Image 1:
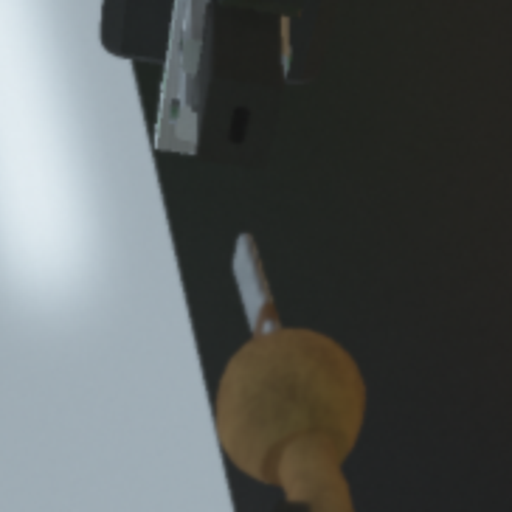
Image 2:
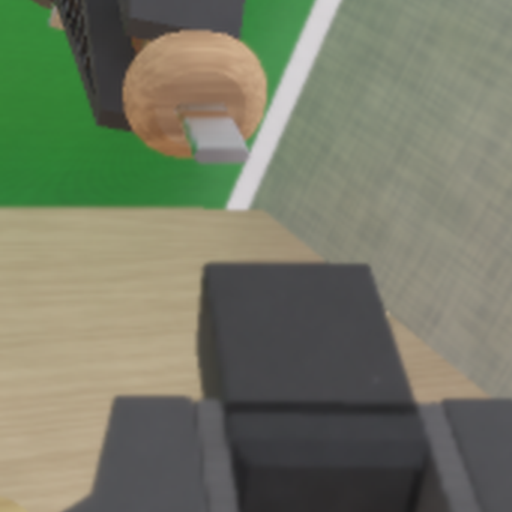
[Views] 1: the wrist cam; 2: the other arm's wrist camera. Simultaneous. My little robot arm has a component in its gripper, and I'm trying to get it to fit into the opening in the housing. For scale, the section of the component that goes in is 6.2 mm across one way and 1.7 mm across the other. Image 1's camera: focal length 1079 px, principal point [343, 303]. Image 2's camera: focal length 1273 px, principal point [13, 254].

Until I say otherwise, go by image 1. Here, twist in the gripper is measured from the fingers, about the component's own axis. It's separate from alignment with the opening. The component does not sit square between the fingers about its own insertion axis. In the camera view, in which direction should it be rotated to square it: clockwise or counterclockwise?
Counterclockwise
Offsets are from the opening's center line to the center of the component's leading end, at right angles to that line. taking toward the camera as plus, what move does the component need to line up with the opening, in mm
-3 mm
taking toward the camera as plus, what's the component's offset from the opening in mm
+3 mm
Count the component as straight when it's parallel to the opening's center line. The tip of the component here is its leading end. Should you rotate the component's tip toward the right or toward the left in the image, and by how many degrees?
Toward the right, 12°
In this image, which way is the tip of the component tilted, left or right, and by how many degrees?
Left, 12 degrees
